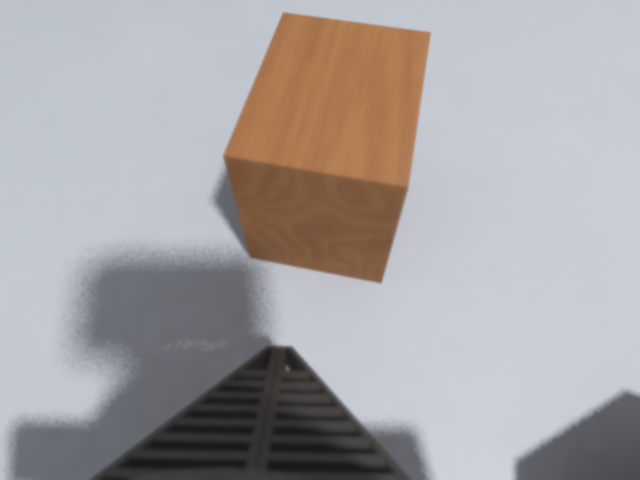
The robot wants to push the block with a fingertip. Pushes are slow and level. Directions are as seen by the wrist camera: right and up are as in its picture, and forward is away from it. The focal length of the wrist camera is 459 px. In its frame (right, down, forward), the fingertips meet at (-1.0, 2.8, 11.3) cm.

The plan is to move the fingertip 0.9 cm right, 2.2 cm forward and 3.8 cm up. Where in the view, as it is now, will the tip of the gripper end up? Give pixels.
(318, 208)

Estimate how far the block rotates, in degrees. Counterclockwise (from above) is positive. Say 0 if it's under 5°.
0

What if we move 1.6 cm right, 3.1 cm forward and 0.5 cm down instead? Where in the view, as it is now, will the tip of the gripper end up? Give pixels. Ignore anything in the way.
(338, 346)
